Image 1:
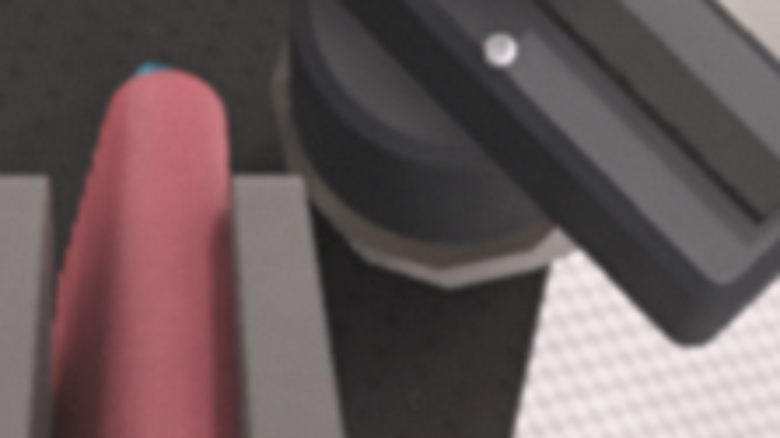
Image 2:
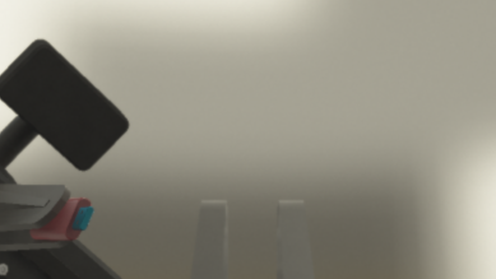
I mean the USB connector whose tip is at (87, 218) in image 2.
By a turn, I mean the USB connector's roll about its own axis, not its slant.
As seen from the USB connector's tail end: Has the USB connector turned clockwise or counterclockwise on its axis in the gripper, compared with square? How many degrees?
clockwise, 15°
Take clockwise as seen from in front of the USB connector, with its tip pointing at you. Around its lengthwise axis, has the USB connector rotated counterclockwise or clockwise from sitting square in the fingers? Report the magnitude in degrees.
counterclockwise, 15°
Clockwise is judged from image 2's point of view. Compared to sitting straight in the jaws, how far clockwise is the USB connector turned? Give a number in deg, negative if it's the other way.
-15
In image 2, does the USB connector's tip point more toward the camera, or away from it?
toward
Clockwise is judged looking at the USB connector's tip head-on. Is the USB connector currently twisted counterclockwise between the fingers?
yes
